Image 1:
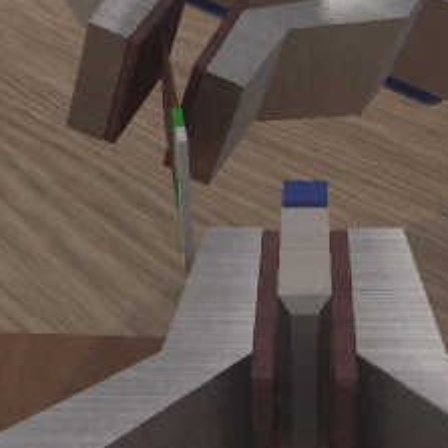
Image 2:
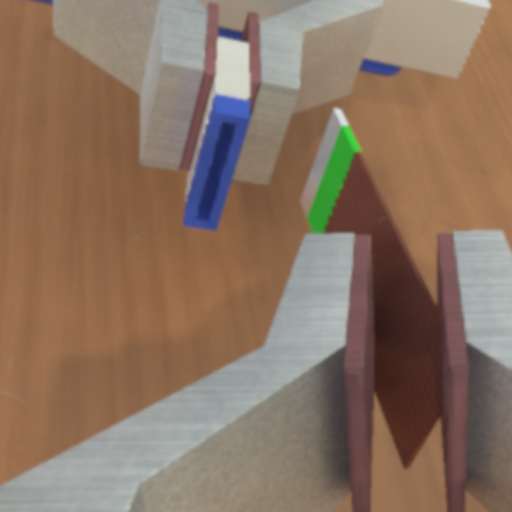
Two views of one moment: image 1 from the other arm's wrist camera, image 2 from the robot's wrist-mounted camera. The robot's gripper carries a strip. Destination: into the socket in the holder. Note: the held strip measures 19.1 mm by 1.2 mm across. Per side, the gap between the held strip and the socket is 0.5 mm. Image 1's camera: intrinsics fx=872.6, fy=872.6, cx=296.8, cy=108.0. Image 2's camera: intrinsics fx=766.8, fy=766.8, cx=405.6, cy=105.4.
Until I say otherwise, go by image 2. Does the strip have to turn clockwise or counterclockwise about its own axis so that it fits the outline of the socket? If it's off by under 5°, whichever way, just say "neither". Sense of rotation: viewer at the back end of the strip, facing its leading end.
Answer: neither
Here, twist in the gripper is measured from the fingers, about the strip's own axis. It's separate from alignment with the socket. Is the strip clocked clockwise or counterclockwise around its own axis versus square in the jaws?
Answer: clockwise
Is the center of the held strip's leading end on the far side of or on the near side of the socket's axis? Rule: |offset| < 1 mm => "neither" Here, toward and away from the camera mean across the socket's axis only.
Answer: near side
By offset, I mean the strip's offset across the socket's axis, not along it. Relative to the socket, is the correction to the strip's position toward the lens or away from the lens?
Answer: Away from the lens
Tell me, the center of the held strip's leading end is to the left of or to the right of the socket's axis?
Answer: right
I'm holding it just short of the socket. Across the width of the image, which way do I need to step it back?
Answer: To the left.
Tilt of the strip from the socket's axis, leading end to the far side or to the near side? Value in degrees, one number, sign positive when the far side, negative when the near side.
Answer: -4
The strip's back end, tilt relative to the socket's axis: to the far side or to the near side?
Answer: far side
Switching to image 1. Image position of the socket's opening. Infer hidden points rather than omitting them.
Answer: [304, 259]
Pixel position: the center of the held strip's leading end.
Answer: [186, 209]
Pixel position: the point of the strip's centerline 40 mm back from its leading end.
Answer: [165, 86]
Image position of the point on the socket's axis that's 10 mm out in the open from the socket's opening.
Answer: [304, 217]
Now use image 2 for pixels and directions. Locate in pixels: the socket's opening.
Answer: [215, 174]
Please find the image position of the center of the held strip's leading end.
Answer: [319, 156]
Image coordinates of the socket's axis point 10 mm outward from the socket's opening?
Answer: [213, 218]
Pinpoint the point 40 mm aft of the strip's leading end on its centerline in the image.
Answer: [412, 370]
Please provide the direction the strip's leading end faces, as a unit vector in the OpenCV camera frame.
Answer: [-0.36, -0.60, 0.71]
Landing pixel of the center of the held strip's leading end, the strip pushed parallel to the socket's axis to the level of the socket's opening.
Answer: [319, 155]
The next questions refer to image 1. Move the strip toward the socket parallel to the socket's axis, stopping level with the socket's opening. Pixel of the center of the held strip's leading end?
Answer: [186, 210]
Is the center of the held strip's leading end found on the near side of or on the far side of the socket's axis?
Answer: near side
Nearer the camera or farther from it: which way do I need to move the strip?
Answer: Farther from it.
